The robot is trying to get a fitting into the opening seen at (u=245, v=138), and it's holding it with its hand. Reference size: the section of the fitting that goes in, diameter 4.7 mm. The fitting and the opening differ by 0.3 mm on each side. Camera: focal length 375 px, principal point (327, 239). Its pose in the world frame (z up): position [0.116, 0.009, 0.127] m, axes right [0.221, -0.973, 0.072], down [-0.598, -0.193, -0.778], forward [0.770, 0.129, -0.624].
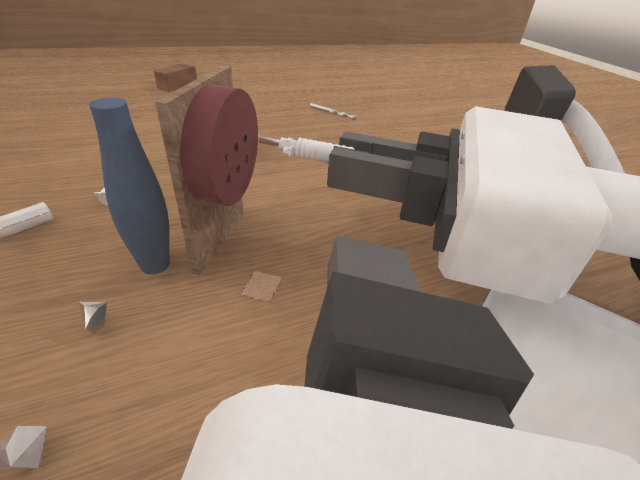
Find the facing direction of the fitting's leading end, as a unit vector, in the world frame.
[0.07, 1.00, 0.00]
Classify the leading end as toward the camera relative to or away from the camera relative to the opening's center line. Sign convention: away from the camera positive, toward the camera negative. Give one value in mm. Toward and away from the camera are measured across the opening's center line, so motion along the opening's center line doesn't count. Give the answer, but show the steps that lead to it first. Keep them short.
Leading end at (260, 139), opening at (245, 138)
Gap along the axis ≈ 3.4 mm
Pushed straight in, it lands at (255, 139)
Its miss has a component of 10.0 px away from the camera
Scale that way ≈ 0.59 px/mm
Offset = 10.0 / 0.59 = 16.9 mm
Final answer: +16.9
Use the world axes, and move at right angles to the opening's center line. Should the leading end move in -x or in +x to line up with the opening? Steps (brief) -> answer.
Move down in the image ≈ 0.9 mm, along [-0.44, 0.00, -0.90]
Move away from the camera ≈ -17.0 mm, along [0.90, 0.00, -0.44]
x: 0.9 × -0.44 + -17.0 × 0.9 = -15.7 mm
Final answer: -x
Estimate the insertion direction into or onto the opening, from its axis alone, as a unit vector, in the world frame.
[0.00, 1.00, 0.00]
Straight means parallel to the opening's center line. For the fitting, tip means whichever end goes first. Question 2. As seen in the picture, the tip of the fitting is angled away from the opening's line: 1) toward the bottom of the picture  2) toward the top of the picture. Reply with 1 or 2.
2
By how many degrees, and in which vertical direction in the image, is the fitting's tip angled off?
2° up
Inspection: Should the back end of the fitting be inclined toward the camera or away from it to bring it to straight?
The back end should be inclined 3° away from the camera.
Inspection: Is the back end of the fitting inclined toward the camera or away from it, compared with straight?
The back end is inclined 3° toward the camera.
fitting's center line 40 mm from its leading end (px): (318, 151)
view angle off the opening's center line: 68°
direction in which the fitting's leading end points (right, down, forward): [-0.96, -0.23, 0.18]
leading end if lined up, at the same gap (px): (250, 139)
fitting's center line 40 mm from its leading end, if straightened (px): (319, 149)
